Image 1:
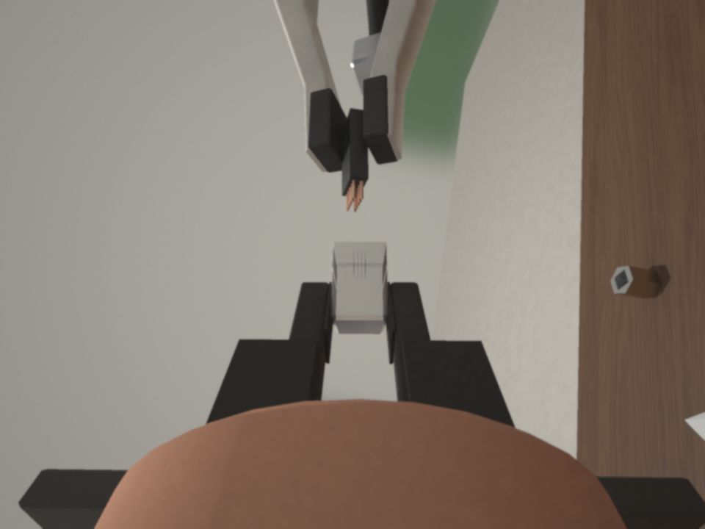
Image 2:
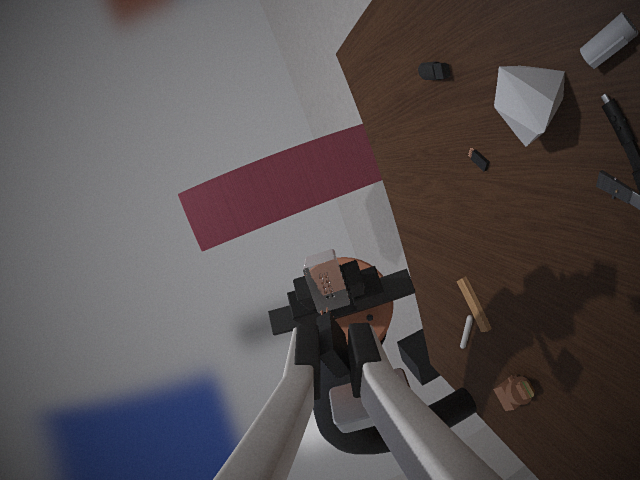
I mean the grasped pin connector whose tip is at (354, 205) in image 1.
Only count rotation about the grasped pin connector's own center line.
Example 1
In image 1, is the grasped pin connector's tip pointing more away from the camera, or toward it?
Toward
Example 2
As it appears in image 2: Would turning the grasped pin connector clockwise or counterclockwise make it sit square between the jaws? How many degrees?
30.6° clockwise
